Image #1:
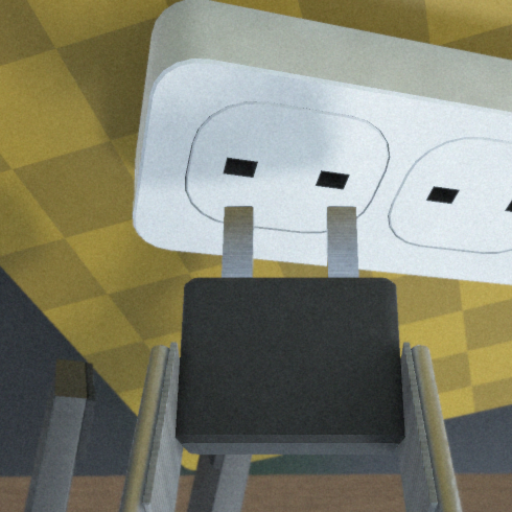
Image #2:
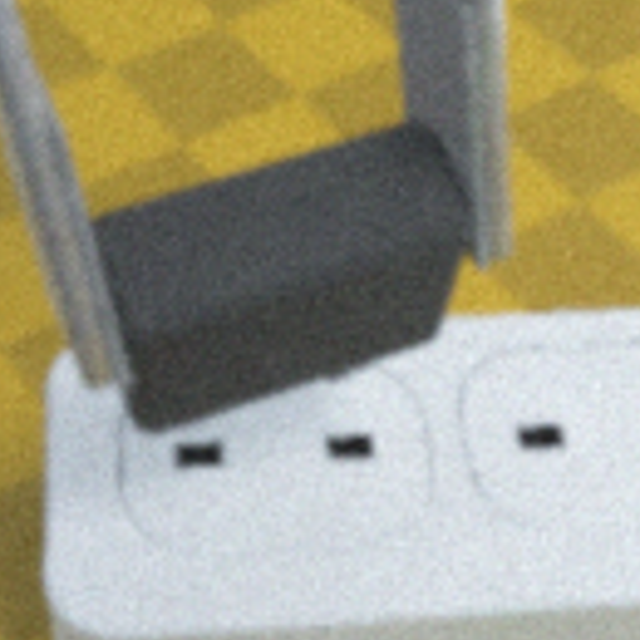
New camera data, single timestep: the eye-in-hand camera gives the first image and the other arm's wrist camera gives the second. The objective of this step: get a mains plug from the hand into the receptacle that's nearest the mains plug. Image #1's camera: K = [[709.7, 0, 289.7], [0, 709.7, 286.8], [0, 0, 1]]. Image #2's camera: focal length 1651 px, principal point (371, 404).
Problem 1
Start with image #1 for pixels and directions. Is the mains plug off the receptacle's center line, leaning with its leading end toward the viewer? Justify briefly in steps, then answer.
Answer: If it were straight, the mains plug would be seen about 44° from end-on
It's seen about 62° from end-on
Its rear end leans 62 - 44 = 18° away from the viewer, so its leading end points toward the viewer
Final answer: yes
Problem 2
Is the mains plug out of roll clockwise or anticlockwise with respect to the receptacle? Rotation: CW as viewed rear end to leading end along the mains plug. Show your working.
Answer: Across its leading end, its midline runs from (225, 209) to (355, 209)
Matched to the receptacle, that would run from (226, 200) to (351, 217)
So it's rolled about 16° anticlockwise
Final answer: anticlockwise
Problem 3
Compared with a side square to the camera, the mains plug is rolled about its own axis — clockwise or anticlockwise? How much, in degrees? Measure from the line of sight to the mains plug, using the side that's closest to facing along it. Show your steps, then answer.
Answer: Across its leading end, its midline runs from (225, 209) to (355, 209)
Square to the camera, that would run from (225, 209) to (355, 209)
So it's rolled about 0°
Final answer: 0°
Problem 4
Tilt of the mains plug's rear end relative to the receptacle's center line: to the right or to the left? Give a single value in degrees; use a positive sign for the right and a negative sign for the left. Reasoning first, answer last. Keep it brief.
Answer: Leading end at (290, 209)
50 mm back along its center line: (290, 441)
If it were straight, that would be at (321, 410)
The difference has a component of 37.2 px to the left
At about 5.49 px/mm, that's 37.2 / 5.49 = 6.8 mm
Its rear end leans asin(6.8 / 50) = 8° that way, so its leading end points to the right
Final answer: -8
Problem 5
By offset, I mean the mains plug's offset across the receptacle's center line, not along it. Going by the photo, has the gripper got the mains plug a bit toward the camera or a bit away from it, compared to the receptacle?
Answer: A bit toward the camera, 1.1 mm.
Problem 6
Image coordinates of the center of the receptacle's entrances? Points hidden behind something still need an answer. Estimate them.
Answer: (287, 174)
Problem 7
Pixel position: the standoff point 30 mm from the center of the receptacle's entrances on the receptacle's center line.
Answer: (302, 272)
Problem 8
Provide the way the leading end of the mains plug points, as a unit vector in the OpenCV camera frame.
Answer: [0.00, -0.93, 0.37]
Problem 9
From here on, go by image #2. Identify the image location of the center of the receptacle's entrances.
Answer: (275, 451)
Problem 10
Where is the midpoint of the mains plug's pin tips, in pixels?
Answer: (270, 391)
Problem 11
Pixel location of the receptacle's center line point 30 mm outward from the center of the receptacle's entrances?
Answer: (280, 309)
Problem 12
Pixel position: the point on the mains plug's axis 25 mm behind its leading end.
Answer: (275, 318)
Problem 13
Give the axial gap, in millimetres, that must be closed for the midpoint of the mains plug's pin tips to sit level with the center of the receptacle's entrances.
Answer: 12.6 mm
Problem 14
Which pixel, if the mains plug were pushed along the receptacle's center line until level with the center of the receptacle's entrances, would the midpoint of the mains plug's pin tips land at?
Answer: (268, 447)
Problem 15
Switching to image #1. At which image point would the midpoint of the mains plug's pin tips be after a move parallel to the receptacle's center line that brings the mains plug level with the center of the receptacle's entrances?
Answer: (284, 171)
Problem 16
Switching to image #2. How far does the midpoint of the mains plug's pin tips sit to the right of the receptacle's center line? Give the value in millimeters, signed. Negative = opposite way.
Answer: -1.0
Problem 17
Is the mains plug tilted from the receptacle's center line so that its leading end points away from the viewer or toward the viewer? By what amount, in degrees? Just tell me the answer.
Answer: away, 19°
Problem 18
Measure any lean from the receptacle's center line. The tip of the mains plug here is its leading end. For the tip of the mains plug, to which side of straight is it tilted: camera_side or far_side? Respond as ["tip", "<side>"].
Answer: ["tip", "far_side"]
